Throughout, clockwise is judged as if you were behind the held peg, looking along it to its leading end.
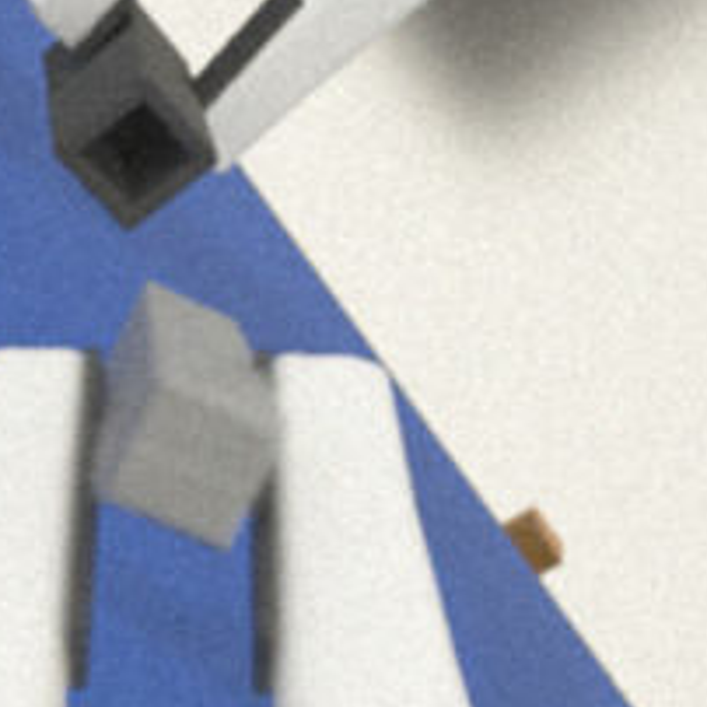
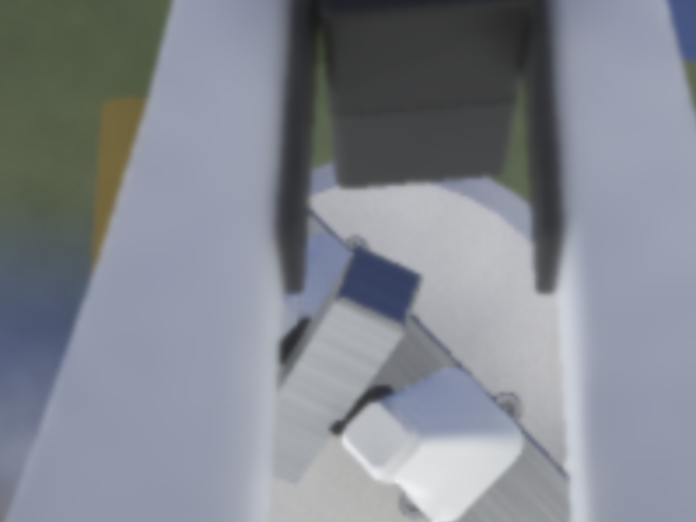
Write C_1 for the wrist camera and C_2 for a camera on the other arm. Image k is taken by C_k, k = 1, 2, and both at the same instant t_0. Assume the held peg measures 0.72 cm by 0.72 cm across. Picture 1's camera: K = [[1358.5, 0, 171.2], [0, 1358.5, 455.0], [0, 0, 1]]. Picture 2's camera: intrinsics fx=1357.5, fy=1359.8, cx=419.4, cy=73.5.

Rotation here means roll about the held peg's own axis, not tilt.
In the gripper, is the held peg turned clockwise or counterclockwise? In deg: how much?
clockwise, 24.2 degrees
